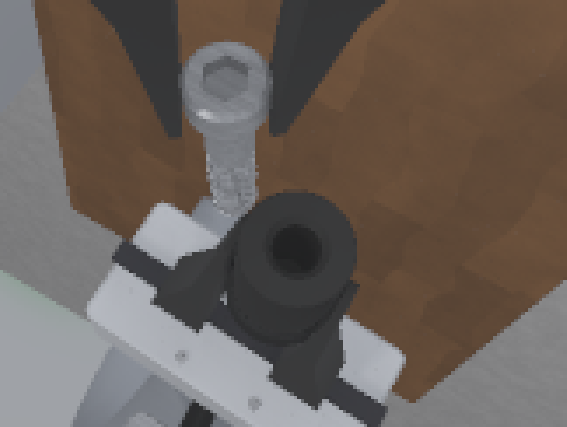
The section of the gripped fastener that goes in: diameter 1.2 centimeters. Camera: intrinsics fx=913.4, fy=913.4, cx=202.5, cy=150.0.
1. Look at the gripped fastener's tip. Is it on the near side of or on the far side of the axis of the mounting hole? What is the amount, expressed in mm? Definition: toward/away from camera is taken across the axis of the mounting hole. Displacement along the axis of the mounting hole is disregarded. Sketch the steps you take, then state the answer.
Tip at (234, 196), mounting hole at (297, 246)
Gap along the axis ≈ 0.6 mm
Pushed straight in, it lands at (234, 197)
Its miss has a component of 32.3 px to the far side
Scale that way ≈ 3.66 px/mm
Offset = 32.3 / 3.66 = 8.8 mm
Answer: 8.8 mm to the far side
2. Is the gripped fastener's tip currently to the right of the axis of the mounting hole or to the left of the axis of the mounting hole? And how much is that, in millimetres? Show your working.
Tip at (234, 196), mounting hole at (297, 246)
Gap along the axis ≈ 0.6 mm
Pushed straight in, it lands at (234, 197)
Its miss has a component of 73.9 px left
Scale that way ≈ 3.83 px/mm
Offset = 73.9 / 3.83 = 19.3 mm
Answer: 19.3 mm left
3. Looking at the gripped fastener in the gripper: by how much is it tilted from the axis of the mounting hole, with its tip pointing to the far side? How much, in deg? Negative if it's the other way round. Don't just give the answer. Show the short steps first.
If it were straight, the gripped fastener would be seen about 18° from end-on
It's seen about 21° from end-on
Its rear end leans 21 - 18 = 3° to the far side, so its tip points to the near side
Answer: -3
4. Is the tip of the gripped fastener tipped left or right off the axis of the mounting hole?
Right
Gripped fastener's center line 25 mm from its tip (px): (231, 158)
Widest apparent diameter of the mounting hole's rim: 51 px
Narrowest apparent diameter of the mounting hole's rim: 49 px
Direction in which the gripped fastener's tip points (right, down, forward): [0.06, 0.41, 0.91]
